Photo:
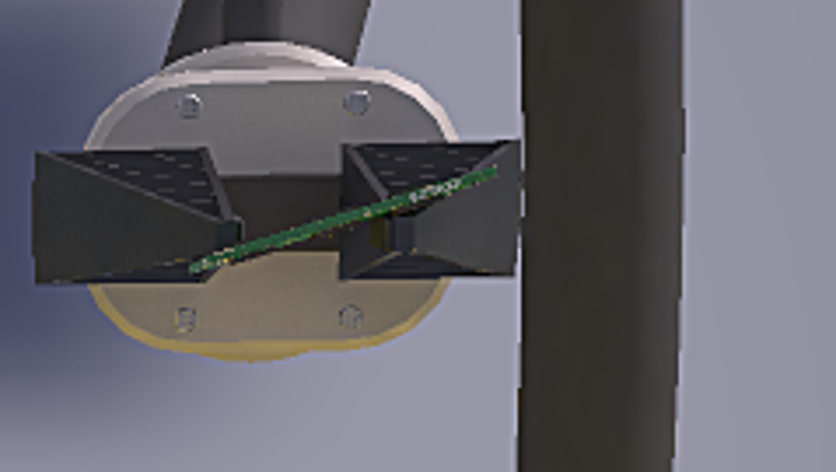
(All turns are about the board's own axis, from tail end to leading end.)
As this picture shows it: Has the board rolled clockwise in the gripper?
no
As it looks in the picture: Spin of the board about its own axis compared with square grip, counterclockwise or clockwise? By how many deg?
counterclockwise, 17 deg
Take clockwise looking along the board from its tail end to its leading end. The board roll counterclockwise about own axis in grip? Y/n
no
